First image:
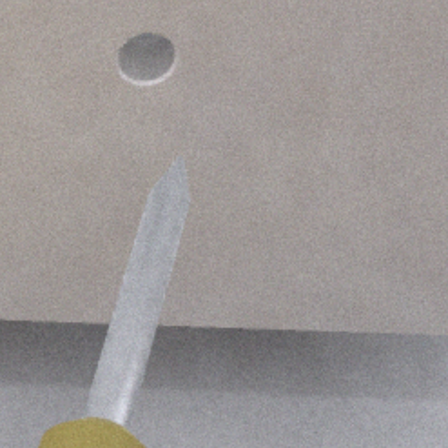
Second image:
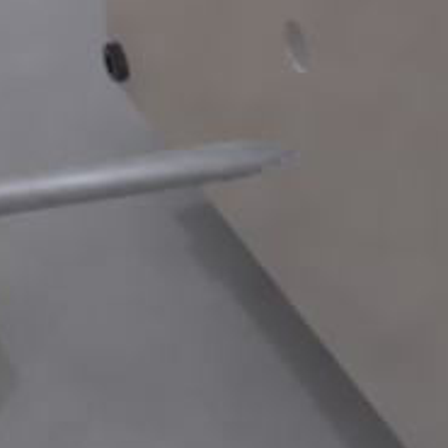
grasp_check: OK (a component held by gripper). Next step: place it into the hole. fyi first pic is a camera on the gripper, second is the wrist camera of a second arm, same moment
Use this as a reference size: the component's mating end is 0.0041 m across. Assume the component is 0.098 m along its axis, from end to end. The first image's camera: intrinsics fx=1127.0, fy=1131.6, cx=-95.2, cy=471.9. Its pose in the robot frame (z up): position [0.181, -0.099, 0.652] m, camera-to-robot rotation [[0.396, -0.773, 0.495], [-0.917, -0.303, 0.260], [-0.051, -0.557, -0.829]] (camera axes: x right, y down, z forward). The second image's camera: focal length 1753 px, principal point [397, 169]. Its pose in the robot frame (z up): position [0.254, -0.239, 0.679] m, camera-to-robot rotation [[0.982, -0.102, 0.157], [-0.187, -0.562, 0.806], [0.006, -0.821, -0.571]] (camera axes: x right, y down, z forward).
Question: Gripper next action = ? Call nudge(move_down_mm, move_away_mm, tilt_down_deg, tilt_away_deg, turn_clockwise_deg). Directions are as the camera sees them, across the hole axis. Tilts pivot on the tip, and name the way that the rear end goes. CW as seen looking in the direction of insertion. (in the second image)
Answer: nudge(-10.9, -2.1, 8, -10, 0)
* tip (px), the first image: [180, 158]
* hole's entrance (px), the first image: [146, 59]
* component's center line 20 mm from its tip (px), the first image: [140, 300]
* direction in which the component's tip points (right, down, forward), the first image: [0.31, -0.79, 0.52]
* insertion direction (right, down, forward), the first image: [0.09, -0.83, 0.55]
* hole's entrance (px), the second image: [295, 45]
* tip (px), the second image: [301, 150]
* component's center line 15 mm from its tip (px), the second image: [161, 171]
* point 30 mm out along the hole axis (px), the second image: [22, 119]
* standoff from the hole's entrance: 1.9 mm
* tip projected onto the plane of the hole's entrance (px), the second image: [317, 145]
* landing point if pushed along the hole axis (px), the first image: [179, 145]

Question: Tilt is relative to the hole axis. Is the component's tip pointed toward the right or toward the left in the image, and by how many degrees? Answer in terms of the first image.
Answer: Toward the right, 13°

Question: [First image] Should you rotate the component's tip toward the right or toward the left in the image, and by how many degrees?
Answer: Toward the left, 13°

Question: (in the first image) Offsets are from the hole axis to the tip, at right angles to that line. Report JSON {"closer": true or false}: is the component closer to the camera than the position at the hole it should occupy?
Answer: {"closer": false}

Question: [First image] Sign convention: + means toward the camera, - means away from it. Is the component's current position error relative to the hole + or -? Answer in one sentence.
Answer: The error is -.

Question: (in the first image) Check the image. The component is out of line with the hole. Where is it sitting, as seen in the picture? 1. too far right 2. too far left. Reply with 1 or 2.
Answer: 1
